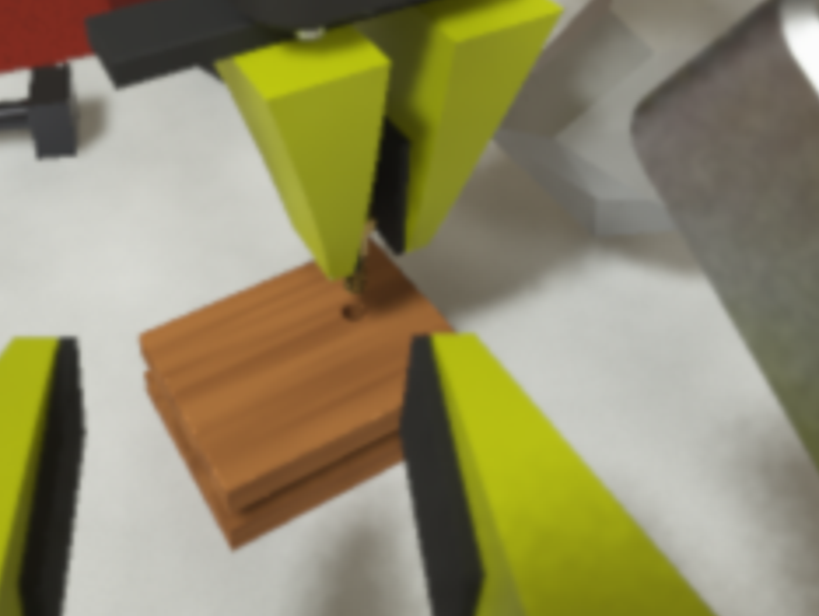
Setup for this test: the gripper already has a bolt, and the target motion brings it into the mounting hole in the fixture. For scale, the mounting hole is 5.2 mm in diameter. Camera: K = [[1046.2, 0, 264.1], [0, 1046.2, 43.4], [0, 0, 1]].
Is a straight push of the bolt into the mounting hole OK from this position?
Yes. It's lined up and straight, so push it straight in.

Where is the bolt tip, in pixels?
(354, 286)

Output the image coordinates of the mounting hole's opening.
(353, 311)

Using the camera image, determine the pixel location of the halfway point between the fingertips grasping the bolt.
(358, 238)

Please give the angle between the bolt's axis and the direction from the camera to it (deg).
43°

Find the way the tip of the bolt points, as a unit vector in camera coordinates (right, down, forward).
[0.03, 0.83, 0.56]

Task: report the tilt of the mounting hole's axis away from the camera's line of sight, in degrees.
42°

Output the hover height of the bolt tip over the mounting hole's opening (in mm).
7.7 mm

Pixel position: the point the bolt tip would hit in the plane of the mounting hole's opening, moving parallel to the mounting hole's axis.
(353, 311)

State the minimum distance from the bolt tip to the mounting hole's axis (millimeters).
0.0 mm
